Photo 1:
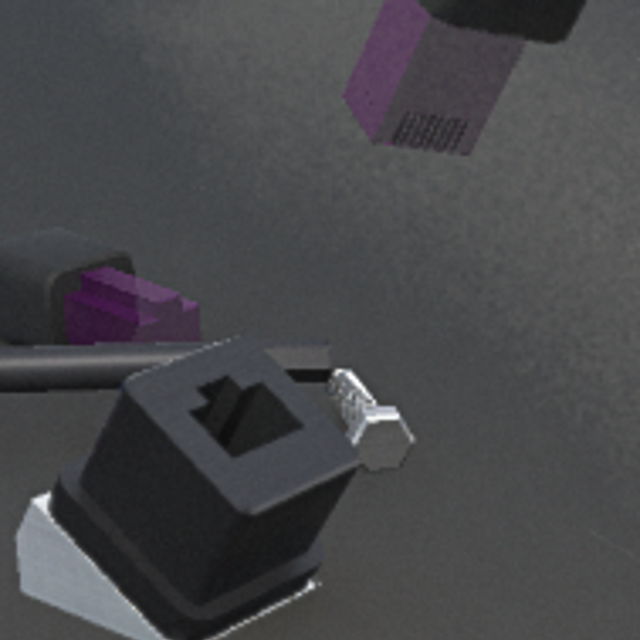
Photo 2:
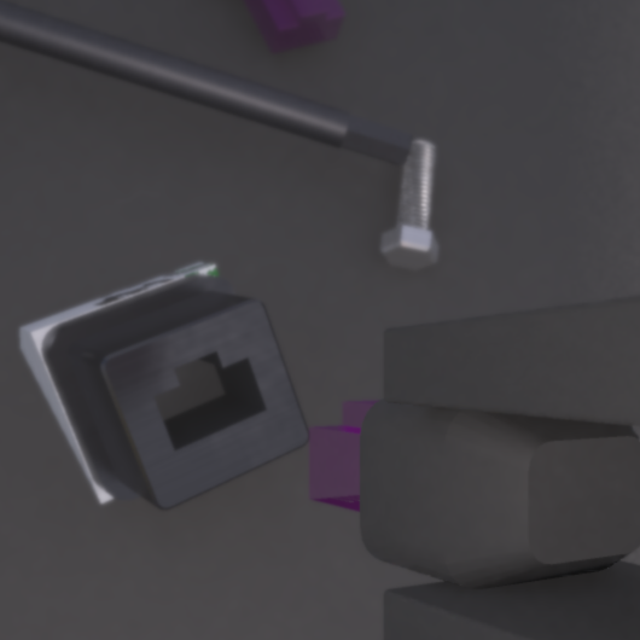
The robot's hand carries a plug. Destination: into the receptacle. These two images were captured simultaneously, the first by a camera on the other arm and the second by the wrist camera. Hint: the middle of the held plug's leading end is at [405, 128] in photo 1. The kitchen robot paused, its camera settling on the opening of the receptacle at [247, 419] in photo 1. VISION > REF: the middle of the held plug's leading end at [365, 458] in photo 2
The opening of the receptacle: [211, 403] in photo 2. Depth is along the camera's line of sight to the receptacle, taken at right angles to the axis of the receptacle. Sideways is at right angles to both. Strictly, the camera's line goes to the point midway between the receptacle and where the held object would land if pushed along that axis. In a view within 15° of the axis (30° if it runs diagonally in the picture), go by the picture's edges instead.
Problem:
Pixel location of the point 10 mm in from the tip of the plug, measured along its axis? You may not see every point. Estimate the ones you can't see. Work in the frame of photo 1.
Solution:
[448, 38]
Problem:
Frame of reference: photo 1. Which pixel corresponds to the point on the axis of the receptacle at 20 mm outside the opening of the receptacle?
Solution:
[318, 286]
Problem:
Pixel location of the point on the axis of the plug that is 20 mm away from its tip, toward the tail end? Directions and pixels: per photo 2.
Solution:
[480, 479]
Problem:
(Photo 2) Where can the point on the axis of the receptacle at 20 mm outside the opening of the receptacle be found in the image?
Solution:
[275, 429]
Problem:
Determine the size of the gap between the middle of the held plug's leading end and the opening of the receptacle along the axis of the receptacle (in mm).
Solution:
40.6
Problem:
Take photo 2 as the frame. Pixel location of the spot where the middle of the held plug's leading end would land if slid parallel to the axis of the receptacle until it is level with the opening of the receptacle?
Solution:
[217, 400]
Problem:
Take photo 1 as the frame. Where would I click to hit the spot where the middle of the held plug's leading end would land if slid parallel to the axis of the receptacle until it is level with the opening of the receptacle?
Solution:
[251, 416]
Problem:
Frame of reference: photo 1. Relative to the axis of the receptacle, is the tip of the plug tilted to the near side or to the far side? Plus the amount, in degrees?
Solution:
5° to the near side
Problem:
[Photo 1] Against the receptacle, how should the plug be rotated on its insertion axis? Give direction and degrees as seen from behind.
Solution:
Anticlockwise 22°
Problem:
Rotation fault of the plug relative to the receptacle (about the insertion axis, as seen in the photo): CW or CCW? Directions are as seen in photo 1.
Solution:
CW
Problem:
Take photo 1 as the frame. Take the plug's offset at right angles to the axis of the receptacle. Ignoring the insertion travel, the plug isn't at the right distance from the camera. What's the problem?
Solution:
It's too far from the camera.
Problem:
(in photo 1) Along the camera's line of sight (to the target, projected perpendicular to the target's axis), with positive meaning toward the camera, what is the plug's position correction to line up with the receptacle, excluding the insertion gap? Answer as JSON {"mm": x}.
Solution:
{"mm": 0.7}
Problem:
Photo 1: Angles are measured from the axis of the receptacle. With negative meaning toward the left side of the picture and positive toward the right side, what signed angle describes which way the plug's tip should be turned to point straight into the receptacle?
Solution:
-2°
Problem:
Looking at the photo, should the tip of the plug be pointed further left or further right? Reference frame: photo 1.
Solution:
It should be pointed further left.
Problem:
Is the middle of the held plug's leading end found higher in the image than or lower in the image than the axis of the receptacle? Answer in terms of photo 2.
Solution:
higher
